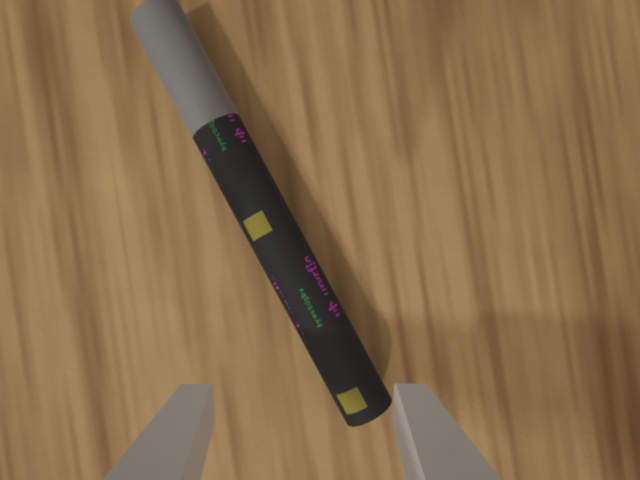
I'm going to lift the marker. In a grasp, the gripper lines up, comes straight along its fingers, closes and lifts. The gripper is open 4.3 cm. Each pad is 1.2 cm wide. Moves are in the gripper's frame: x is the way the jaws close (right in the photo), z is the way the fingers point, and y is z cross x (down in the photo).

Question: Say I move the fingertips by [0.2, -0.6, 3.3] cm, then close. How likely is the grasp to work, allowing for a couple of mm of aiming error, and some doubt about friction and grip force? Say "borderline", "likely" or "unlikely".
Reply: unlikely

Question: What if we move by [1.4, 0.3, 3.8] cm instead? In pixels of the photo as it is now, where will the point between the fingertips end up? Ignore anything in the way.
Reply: [348, 330]

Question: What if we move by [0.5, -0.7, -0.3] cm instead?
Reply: [325, 383]

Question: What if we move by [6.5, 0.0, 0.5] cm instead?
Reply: [558, 385]

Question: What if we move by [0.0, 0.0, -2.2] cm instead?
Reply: [303, 471]
